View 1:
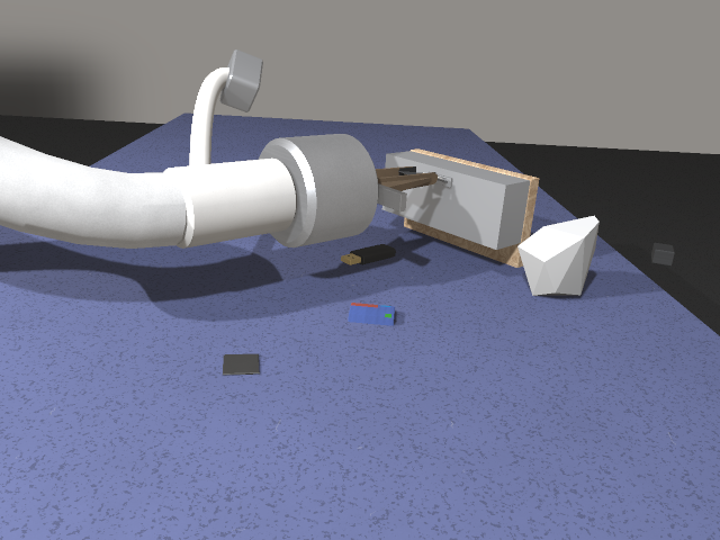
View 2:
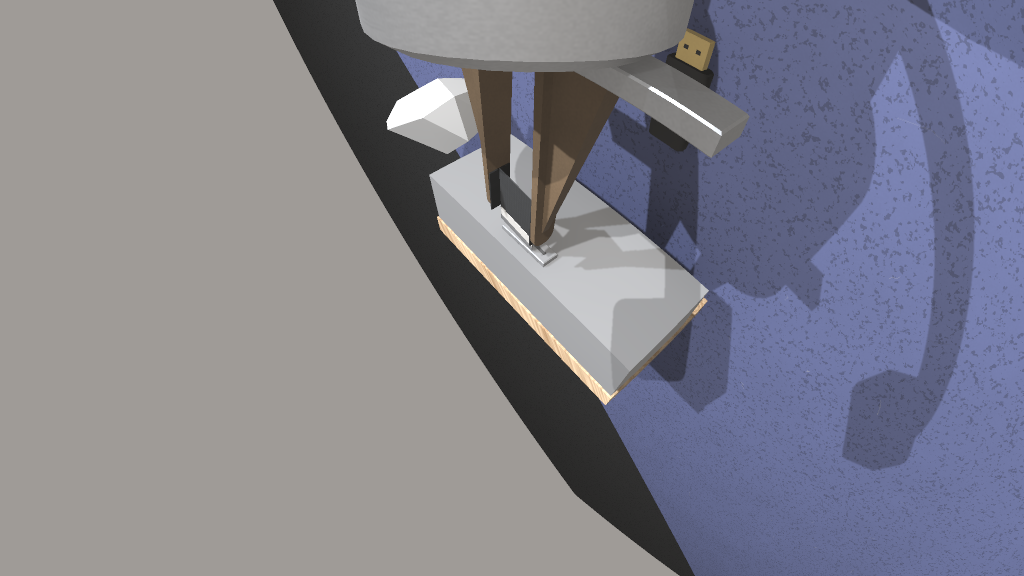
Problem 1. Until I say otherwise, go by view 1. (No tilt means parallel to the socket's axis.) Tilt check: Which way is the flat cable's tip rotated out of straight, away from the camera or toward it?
The tip is rotated 8° toward the camera.
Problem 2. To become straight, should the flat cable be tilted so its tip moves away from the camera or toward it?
It should be tilted so its tip moves away from the camera.
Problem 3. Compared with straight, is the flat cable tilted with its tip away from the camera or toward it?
It's tilted with its tip toward the camera.
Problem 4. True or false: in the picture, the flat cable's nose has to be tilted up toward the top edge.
True
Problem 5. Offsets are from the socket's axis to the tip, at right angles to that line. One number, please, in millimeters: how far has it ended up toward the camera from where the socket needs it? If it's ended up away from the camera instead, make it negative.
+5 mm
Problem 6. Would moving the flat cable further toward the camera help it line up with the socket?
No
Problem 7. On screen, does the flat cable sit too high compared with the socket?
Yes
